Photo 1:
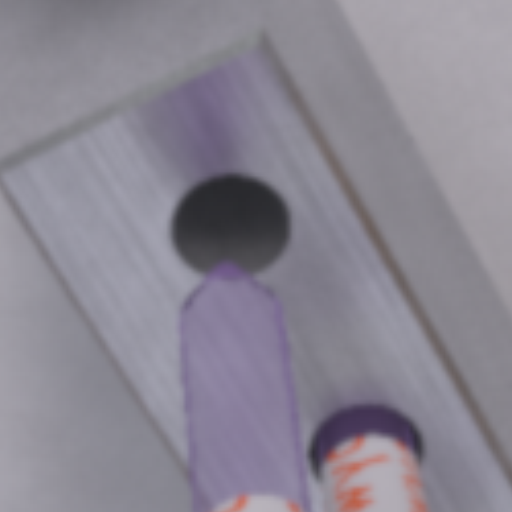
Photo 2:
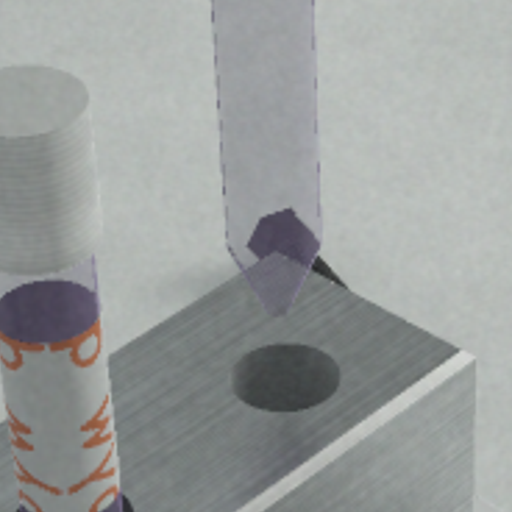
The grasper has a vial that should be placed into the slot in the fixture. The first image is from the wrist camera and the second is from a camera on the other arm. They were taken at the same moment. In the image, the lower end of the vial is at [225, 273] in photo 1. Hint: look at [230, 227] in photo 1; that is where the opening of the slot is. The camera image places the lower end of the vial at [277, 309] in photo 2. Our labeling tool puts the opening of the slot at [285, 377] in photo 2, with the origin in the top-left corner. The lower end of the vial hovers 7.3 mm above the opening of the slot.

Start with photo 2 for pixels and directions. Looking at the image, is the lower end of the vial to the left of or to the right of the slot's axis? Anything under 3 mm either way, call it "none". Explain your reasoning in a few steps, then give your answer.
Leading end at [277, 309], slot at [285, 377]
Gap along the axis ≈ 7.3 mm
Pushed straight in, it lands at [280, 372]
Its miss has a component of 4.1 px left
Scale that way ≈ 10.8 px/mm
Offset = 4.1 / 10.8 = 0.4 mm
So: none
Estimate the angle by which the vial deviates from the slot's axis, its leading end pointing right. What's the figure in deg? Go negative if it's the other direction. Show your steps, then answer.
Leading end at [277, 309]
30 mm back along its center line: [263, 21]
If it were straight, that would be at [263, 20]
The difference has a component of 0.4 px right
At about 12.11 px/mm, that's 0.4 / 12.11 = 0.0 mm
Its tail end leans asin(0.0 / 30) = 0° that way
So: 0
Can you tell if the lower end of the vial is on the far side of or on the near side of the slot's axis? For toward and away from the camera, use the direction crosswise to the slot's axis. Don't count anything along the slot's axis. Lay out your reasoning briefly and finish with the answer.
Photo 2: leading end at [277, 309], slot at [285, 377]
Photo 1: leading end at [225, 273], slot at [230, 227]
Let g be the gap along the axis, d the offset away from photo 2's camera, and s the offset to the right in photo 2
s ≈ -0.4 mm
In photo 2 it looks 6.2 mm out along the axis: 0.78 g + 0.62 d = 6.2
In photo 1 it looks -0.8 mm across the axis (right is positive): -0.92 d + 0.39 s = -0.8
Solving: g = 7.4 mm, d = 0.7 mm
So: Far side
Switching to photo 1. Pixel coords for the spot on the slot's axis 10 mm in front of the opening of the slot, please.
[237, 288]
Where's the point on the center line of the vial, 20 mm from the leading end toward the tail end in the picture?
[240, 407]
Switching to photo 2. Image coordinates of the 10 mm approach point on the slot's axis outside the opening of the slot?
[280, 290]
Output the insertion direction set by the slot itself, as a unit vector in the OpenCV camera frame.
[-0.03, 0.77, 0.63]
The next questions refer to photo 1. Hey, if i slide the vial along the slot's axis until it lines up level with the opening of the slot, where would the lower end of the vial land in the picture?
[220, 229]
